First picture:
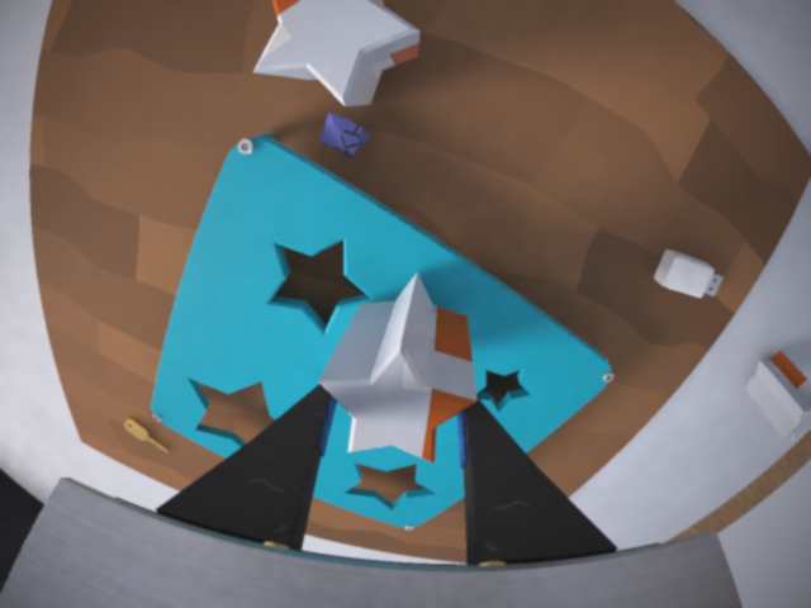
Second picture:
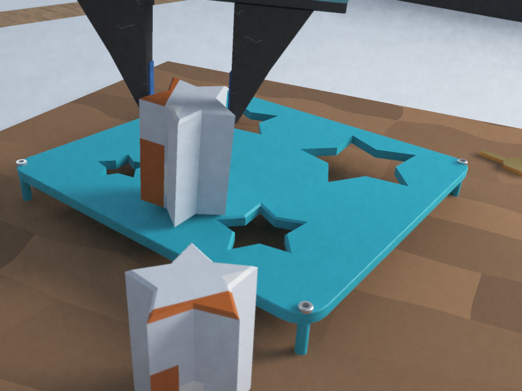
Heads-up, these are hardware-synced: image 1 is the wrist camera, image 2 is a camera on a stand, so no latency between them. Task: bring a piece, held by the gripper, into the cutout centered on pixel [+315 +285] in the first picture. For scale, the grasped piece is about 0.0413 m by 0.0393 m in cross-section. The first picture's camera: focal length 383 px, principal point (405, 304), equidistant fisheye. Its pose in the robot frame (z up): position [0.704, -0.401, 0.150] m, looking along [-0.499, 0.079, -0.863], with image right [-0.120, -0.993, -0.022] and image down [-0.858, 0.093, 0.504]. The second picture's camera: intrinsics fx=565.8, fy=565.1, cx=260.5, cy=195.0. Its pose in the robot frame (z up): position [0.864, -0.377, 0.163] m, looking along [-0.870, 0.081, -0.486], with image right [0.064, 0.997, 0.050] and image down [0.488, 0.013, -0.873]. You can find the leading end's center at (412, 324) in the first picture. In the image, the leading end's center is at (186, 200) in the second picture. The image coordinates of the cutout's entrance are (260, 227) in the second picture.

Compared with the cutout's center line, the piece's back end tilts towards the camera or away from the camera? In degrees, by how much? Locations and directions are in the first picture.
towards, 7°

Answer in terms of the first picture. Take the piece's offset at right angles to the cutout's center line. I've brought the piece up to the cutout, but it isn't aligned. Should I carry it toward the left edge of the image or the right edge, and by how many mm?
The left edge, 40 mm

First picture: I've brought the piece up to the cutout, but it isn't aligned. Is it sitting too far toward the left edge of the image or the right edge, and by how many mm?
The right edge, 40 mm

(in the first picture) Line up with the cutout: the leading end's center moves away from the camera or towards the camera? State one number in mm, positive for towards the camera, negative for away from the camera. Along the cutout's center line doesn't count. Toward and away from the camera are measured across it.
6

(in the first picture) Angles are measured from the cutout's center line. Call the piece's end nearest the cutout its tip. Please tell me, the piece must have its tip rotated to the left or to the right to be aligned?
To the left.
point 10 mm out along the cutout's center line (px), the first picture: (309, 298)
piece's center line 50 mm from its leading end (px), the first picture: (397, 400)
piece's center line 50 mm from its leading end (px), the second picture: (190, 111)
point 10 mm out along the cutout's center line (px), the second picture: (261, 209)
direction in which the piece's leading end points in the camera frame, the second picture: [-0.12, 0.79, 0.61]
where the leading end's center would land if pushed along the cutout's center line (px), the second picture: (186, 205)
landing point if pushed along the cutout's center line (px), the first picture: (412, 320)
